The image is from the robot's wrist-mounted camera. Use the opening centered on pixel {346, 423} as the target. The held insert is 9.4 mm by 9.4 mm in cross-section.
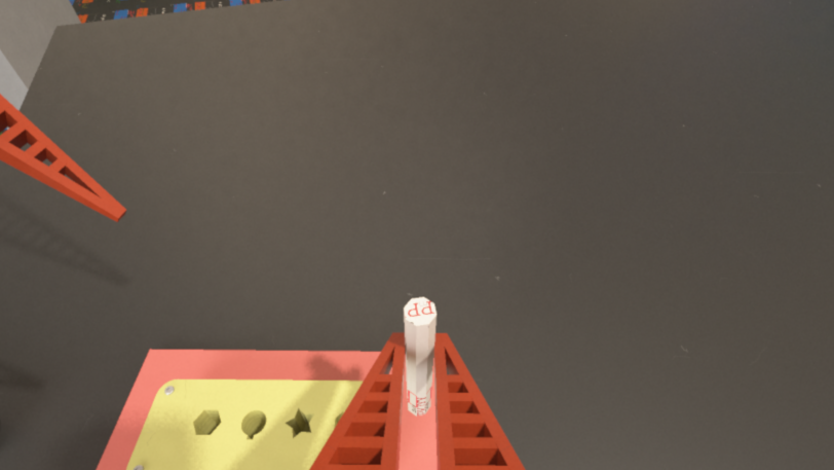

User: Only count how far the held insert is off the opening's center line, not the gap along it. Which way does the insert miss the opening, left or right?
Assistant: right

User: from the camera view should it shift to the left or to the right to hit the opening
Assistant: to the left

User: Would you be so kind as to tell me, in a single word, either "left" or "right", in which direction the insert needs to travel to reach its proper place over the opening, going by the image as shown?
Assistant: left
